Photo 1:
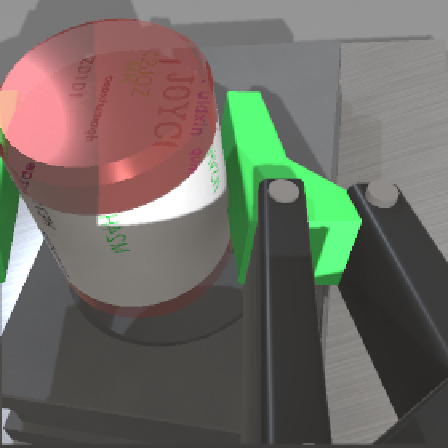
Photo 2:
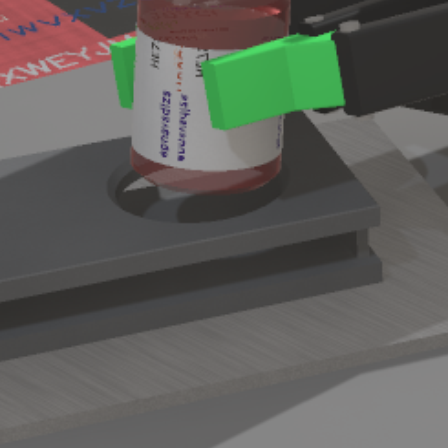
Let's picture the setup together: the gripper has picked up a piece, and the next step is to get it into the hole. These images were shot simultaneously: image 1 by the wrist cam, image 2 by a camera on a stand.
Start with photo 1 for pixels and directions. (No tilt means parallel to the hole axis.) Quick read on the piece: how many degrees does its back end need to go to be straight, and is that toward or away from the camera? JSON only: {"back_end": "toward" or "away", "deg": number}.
{"back_end": "away", "deg": 8}

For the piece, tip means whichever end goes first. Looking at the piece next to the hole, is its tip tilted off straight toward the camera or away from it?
Its tip is tilted off away from the camera.

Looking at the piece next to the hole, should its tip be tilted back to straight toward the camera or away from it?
Its tip should be tilted back toward the camera.

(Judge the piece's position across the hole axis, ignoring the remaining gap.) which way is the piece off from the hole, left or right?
left

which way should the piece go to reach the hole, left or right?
right

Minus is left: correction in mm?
4 mm

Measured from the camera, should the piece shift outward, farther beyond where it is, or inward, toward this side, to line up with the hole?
Inward
